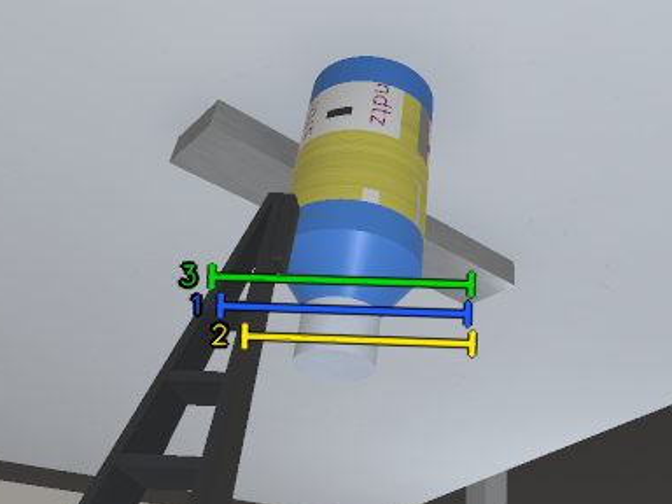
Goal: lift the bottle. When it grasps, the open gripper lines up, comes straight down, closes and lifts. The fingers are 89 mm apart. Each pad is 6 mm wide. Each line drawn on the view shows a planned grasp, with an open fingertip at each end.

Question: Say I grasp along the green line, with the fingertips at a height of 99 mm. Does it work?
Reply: No.
